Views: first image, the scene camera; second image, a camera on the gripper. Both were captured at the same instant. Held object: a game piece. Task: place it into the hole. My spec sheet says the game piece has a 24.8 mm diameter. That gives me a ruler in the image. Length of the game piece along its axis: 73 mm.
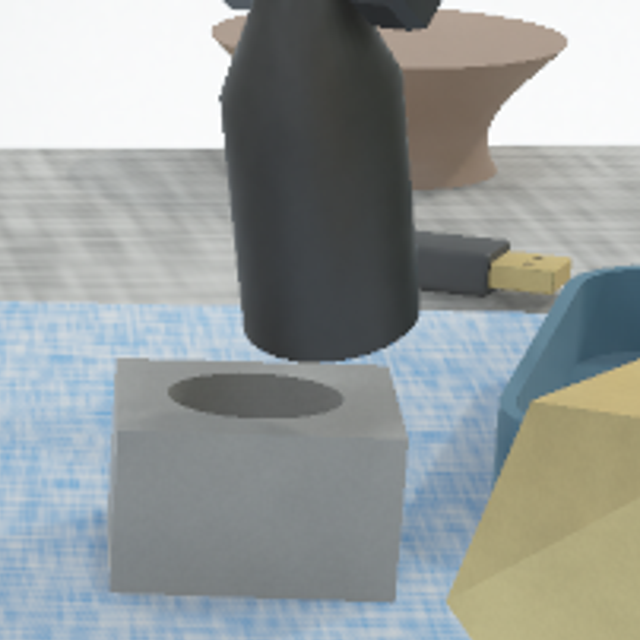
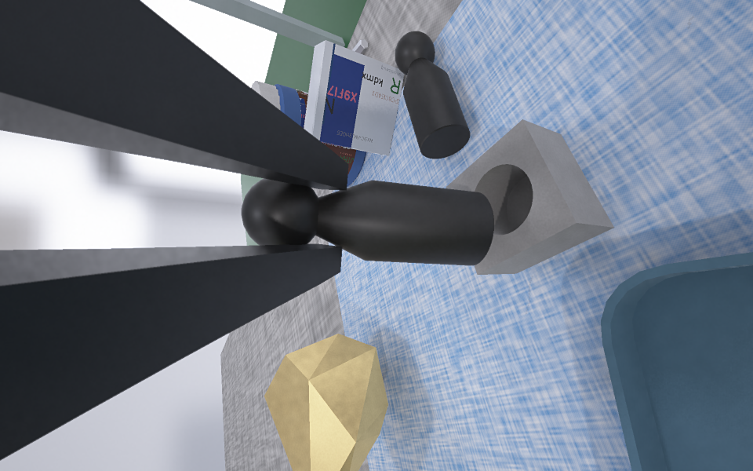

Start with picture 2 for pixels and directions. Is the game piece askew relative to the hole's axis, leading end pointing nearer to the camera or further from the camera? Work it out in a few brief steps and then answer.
If it were straight, the game piece would be seen about 42° from end-on
It's seen about 59° from end-on
Its rear end leans 59 - 42 = 17° further from the camera, so its leading end points nearer to the camera
Final answer: nearer
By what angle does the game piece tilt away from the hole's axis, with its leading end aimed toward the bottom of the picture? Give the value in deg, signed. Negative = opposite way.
-1
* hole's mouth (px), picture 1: [255, 395]
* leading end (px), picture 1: [331, 320]
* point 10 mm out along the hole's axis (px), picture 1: [260, 327]
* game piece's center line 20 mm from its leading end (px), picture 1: [320, 194]
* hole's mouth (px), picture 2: [500, 199]
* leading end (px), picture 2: [473, 229]
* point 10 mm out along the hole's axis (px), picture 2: [481, 196]
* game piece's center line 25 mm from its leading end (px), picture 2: [403, 223]
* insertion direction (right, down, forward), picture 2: [0.84, 0.04, 0.54]
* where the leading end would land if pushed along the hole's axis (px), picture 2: [497, 231]
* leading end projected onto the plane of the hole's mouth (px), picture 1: [325, 407]
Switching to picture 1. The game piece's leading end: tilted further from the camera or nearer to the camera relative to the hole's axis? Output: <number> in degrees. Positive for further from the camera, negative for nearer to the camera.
16
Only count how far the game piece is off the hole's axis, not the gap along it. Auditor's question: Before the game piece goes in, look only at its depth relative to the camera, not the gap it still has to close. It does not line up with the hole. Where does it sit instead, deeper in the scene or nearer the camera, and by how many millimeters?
Nearer the camera, 5.0 mm
